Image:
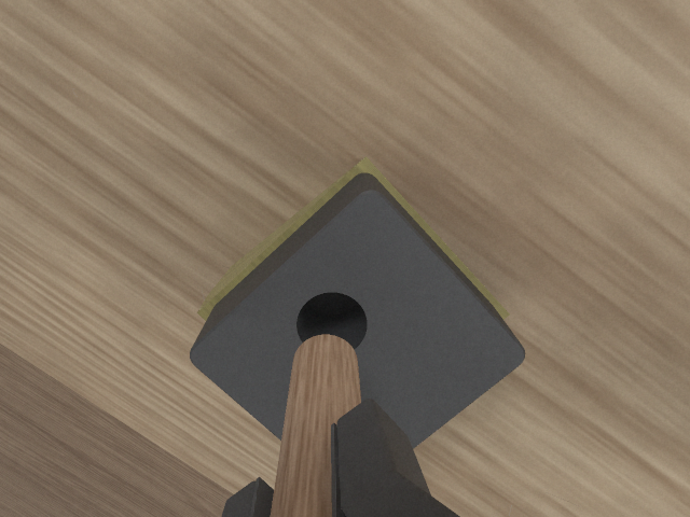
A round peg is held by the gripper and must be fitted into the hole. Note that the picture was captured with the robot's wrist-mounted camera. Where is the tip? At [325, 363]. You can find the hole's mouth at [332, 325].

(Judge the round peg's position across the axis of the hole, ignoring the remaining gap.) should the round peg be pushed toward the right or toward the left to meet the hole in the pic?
toward the right
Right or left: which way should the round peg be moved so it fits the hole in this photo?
right
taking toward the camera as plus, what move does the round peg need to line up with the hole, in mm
-1.0 mm
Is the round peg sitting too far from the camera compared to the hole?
No
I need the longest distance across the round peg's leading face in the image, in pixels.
65 px
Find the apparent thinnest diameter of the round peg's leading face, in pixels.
57 px
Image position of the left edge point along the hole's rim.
[296, 324]
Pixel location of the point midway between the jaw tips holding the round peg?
[316, 471]
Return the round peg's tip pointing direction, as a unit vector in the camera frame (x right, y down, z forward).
[-0.04, -0.28, 0.96]
